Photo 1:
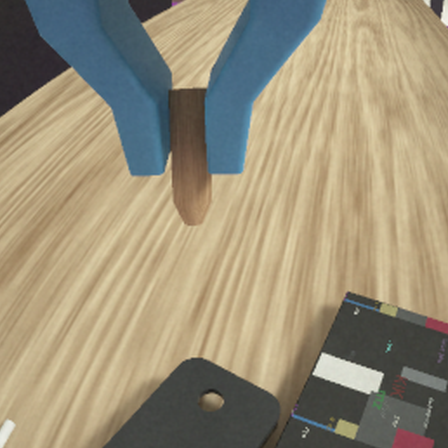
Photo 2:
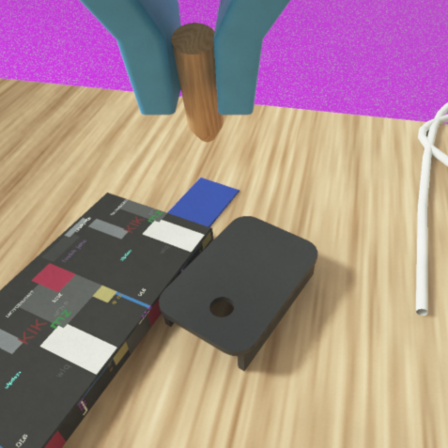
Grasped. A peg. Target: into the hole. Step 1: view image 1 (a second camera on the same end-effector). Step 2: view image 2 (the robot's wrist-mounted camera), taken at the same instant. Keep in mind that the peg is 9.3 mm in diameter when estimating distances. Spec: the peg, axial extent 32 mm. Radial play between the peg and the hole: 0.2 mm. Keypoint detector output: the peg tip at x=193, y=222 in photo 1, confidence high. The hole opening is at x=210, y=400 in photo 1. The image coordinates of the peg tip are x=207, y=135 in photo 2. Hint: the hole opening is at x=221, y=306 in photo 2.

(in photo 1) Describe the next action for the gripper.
Tilt the peg's upper end 2.1° left and 19.3° closer to the camera, pivoting on its tip. Then guide it straight in.
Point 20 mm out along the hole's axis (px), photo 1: x=207, y=367
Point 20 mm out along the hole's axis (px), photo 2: x=219, y=273
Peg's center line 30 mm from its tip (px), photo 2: x=195, y=45
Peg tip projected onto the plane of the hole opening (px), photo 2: x=221, y=307
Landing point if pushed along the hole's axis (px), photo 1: x=210, y=399
